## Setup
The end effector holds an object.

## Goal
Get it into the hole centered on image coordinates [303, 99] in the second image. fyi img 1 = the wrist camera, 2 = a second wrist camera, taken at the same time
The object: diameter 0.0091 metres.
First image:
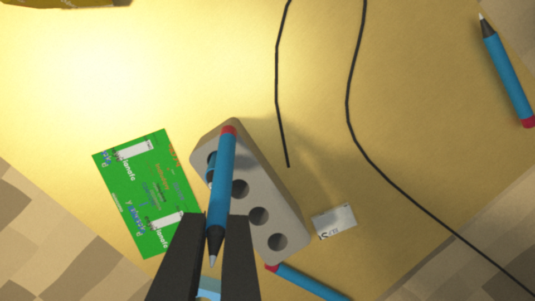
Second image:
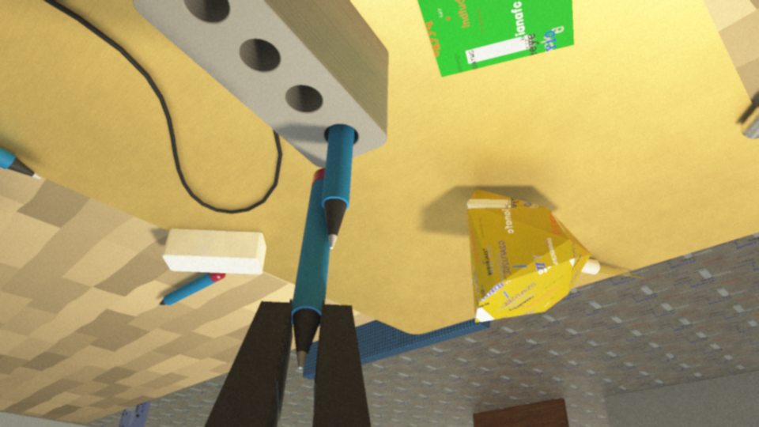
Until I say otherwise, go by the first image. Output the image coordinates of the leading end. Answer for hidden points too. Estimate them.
(228, 131)
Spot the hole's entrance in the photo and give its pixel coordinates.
(238, 189)
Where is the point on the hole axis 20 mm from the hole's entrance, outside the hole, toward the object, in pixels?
(238, 202)
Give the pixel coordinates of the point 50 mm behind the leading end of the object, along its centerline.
(221, 191)
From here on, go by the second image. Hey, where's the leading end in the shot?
(325, 176)
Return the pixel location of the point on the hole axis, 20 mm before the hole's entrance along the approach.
(297, 145)
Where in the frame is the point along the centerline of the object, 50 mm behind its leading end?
(314, 261)
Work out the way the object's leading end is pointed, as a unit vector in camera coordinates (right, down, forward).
[-0.02, -0.57, 0.82]
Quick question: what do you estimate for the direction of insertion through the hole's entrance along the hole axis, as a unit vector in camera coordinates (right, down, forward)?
[0.02, -0.83, 0.56]
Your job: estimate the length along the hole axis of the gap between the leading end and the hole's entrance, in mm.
4.6 mm
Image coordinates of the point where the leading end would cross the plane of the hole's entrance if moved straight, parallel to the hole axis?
(325, 167)
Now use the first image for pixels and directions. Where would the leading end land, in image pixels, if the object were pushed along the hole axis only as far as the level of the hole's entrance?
(229, 129)
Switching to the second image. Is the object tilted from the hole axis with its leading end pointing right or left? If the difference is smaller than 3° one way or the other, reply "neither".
neither
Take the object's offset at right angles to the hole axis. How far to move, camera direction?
34.3 mm toward the camera.
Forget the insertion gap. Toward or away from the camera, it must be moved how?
Toward the camera
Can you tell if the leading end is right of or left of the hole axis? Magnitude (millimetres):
right, 10.7 mm
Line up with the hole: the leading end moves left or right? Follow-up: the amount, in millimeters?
left, 10.7 mm
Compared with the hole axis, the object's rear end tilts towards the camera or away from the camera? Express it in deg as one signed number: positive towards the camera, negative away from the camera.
+21.4
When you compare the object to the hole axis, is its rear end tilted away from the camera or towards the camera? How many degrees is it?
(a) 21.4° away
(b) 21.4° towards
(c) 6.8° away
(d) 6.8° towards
b
